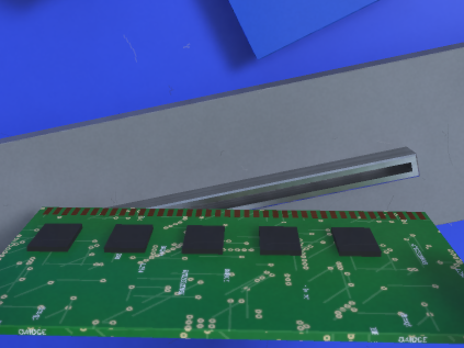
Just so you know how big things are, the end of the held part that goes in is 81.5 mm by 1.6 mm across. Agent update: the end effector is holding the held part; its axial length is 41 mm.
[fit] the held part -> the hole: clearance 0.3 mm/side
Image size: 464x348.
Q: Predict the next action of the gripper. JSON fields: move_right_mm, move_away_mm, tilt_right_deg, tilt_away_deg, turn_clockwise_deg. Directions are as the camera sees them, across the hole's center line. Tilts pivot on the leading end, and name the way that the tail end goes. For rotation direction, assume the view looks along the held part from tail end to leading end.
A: {"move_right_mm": -1.0, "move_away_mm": -0.8, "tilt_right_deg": 2, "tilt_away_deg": -4, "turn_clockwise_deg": -12}
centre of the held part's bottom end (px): (231, 212)
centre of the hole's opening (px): (226, 204)
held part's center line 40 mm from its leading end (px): (224, 332)
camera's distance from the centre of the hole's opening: 12.1 cm
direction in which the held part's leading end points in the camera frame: [0.03, -0.23, 0.97]
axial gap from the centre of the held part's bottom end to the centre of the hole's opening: 3.1 mm
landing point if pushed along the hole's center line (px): (231, 207)
